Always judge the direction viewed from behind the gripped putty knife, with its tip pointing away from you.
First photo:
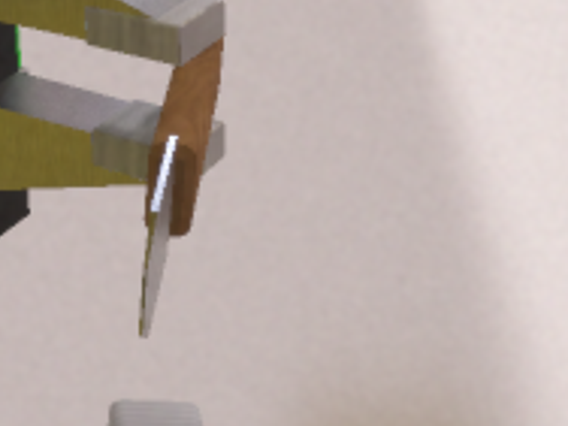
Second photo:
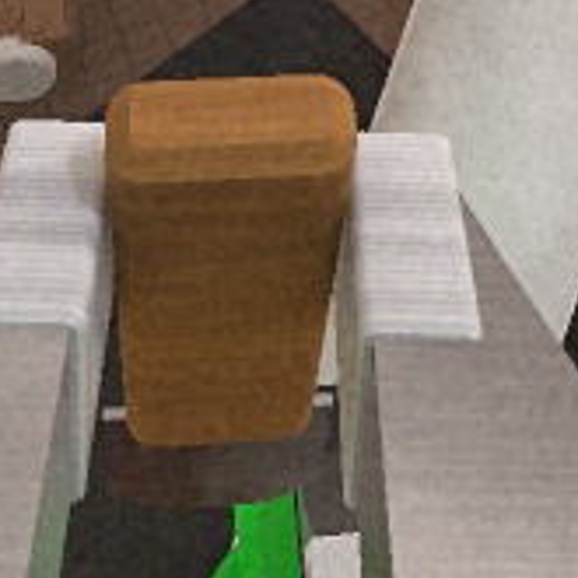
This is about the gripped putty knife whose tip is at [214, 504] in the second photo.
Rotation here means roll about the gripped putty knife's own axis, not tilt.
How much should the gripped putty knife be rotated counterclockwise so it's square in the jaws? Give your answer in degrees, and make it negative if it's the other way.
-5.2

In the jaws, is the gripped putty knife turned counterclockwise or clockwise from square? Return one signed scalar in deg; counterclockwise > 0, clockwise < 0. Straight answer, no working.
+5.2
